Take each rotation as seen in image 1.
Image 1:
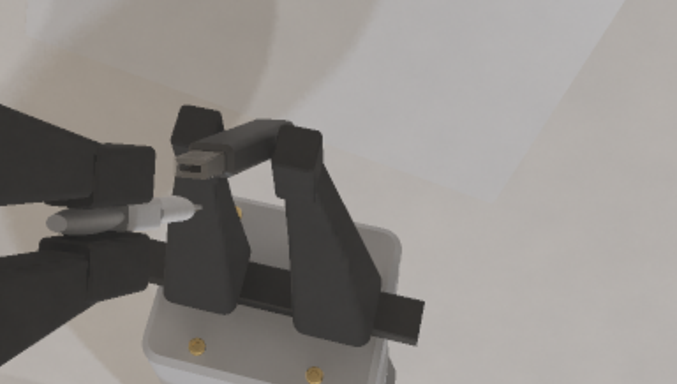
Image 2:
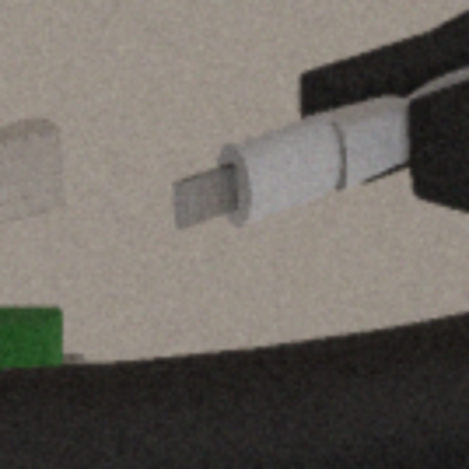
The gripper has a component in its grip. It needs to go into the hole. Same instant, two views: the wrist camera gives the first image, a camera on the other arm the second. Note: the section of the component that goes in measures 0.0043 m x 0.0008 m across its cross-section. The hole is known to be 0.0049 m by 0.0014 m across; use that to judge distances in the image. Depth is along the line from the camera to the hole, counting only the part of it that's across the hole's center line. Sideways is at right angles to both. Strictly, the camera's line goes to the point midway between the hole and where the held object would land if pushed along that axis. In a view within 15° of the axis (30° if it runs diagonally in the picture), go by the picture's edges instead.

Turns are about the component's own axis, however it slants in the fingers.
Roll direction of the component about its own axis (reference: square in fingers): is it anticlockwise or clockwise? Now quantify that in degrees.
0 degrees
